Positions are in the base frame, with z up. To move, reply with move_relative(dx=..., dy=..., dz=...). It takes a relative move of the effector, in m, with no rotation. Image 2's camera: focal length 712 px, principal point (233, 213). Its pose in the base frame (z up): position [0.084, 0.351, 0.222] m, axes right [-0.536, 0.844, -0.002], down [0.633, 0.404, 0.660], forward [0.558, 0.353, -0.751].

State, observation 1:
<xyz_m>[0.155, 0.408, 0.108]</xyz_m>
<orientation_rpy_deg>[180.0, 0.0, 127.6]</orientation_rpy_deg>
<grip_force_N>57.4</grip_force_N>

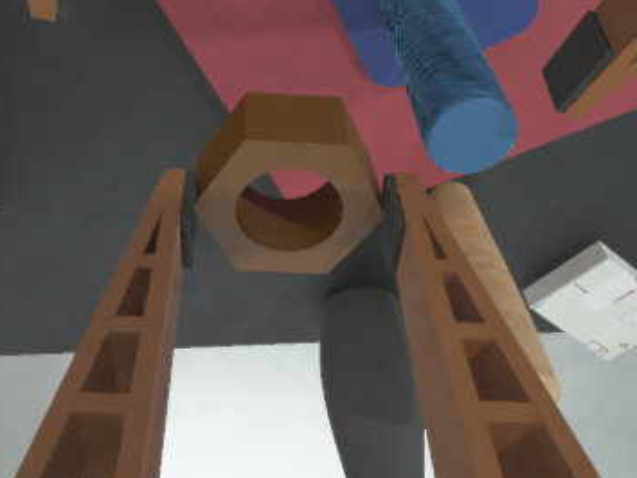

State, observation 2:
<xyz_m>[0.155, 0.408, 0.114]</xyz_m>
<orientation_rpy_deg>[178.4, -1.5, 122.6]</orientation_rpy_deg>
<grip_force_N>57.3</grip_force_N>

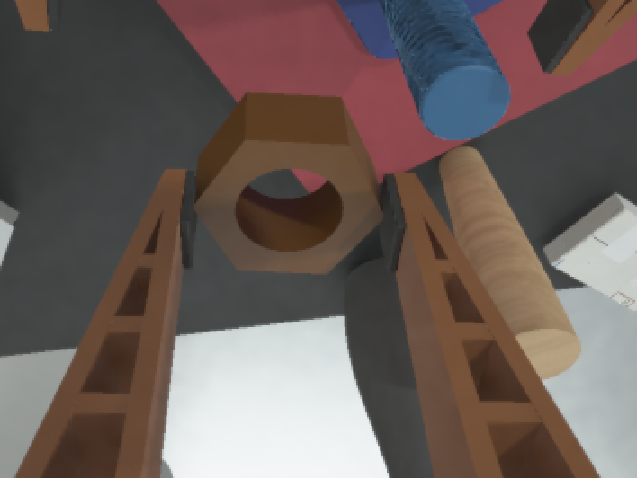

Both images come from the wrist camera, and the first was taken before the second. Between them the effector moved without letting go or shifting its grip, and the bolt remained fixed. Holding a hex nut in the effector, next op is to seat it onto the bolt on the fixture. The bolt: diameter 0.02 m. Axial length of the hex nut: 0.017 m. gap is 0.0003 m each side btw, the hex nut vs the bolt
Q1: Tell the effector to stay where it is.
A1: move_relative(dx=0.000, dy=0.000, dz=0.000)
